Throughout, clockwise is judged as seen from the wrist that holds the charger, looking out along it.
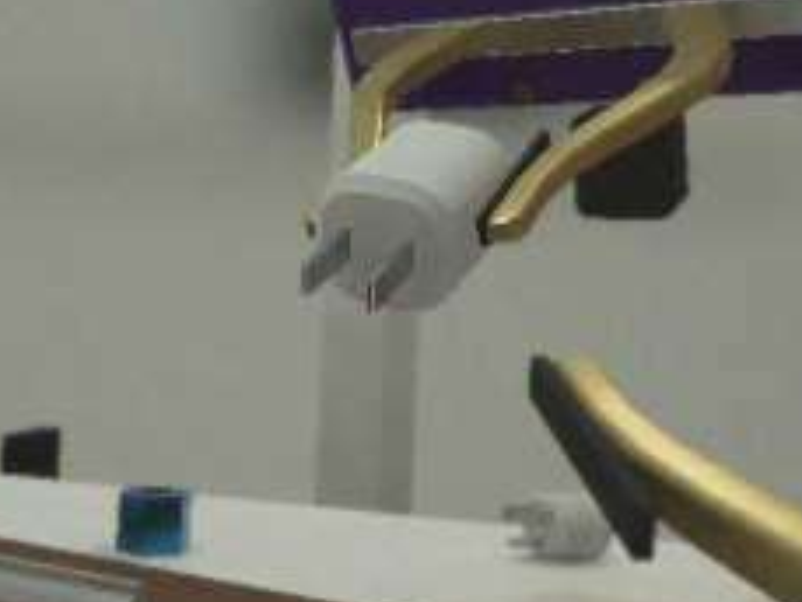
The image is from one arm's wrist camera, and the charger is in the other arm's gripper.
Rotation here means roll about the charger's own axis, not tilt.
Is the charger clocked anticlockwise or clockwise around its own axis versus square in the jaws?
Anticlockwise

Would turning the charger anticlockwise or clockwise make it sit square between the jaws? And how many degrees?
11 deg clockwise

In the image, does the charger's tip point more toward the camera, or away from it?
Toward
